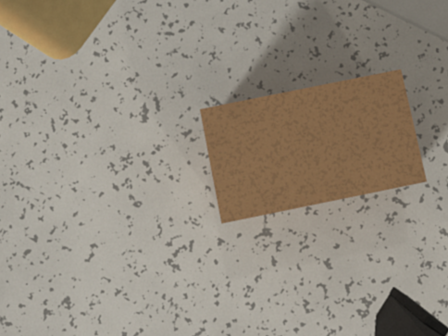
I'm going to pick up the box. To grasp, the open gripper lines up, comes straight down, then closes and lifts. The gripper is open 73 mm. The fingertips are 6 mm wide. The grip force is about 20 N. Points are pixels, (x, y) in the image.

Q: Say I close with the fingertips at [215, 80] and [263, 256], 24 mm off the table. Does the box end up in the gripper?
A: Yes.
